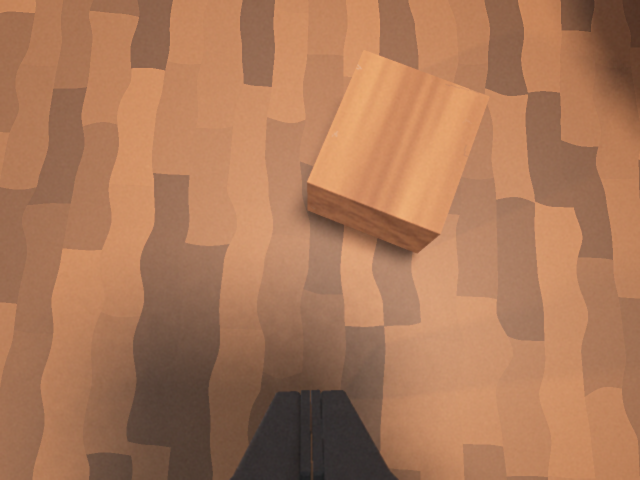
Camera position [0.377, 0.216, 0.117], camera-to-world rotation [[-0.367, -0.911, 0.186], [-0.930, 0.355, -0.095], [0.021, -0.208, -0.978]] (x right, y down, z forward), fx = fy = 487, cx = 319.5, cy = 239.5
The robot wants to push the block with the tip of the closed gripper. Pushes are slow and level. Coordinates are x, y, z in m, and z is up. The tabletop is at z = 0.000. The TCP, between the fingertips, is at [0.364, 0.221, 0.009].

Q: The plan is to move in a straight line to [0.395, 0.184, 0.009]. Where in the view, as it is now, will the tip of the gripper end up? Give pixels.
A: [409, 217]

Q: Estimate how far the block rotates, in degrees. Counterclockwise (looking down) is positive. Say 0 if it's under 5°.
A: 20
